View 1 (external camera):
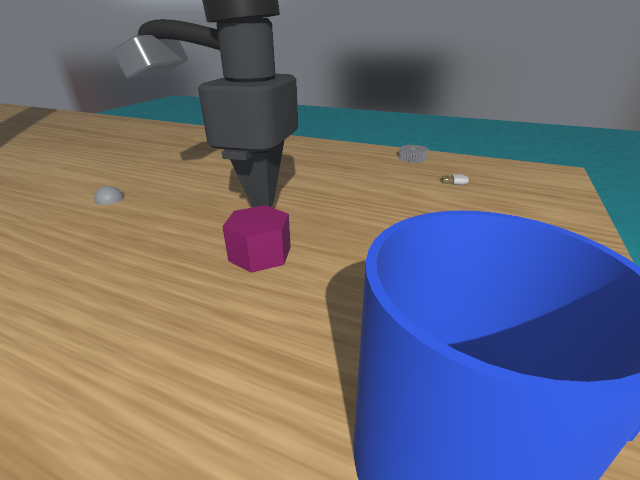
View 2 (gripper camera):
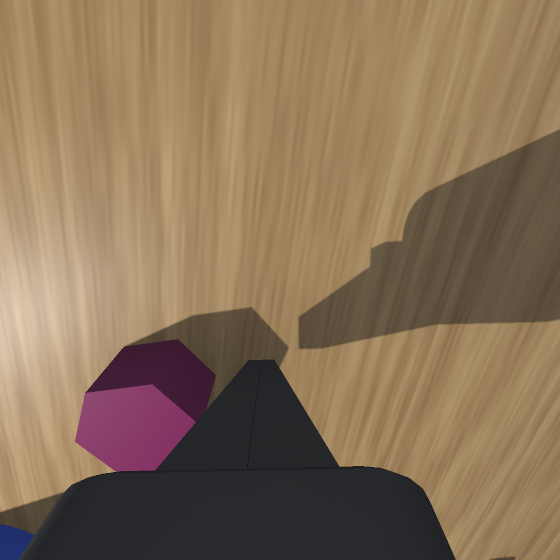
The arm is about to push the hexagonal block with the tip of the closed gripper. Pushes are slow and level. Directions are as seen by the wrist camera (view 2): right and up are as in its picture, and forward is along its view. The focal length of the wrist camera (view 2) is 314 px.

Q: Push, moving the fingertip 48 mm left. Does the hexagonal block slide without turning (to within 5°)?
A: No
